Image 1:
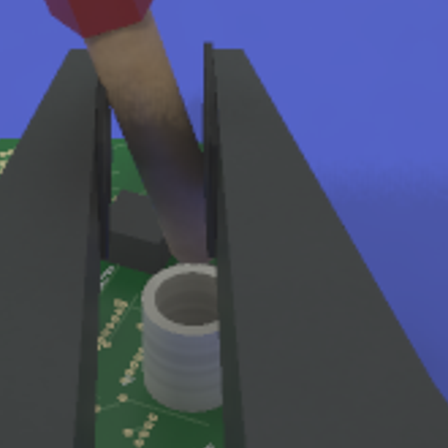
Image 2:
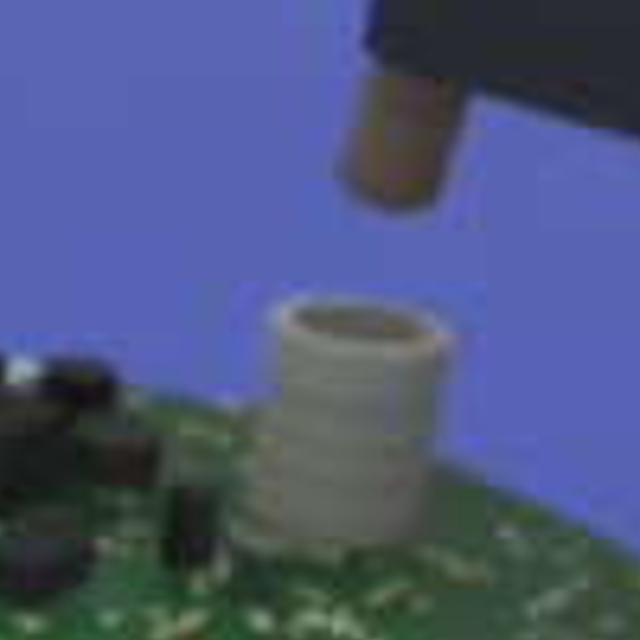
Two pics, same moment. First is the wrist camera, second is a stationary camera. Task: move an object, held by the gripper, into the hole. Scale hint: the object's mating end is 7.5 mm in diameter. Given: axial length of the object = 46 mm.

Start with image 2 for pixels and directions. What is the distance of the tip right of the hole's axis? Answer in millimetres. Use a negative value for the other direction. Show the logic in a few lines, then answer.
Tip at (384, 186), hole at (361, 324)
Gap along the axis ≈ 9.6 mm
Pushed straight in, it lands at (362, 321)
Its miss has a component of 1.0 px right
Scale that way ≈ 14.43 px/mm
Offset = 1.0 / 14.43 = 0.1 mm
Final answer: 0.1

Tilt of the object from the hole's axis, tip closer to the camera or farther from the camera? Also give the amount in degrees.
15 degrees farther

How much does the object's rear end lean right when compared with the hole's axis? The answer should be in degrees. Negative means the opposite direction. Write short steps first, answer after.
Tip at (384, 186)
10 mm back along its center line: (425, 58)
If it were straight, that would be at (408, 41)
The difference has a component of 20.2 px right
At about 14.91 px/mm, that's 20.2 / 14.91 = 1.4 mm
Its rear end leans asin(1.4 / 10) = 8° that way, so its tip points left
Final answer: 8
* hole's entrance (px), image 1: (193, 298)
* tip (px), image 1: (200, 241)
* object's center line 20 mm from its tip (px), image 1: (157, 128)
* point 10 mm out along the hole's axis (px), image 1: (193, 238)
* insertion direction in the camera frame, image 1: [-0.02, 0.78, 0.62]
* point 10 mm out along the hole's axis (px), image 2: (384, 183)
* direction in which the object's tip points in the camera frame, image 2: [-0.20, 0.71, 0.68]
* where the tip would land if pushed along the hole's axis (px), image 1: (199, 298)

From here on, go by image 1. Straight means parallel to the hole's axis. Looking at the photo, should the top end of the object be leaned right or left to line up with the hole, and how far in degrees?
Right, 14°

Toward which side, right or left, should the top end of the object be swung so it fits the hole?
right
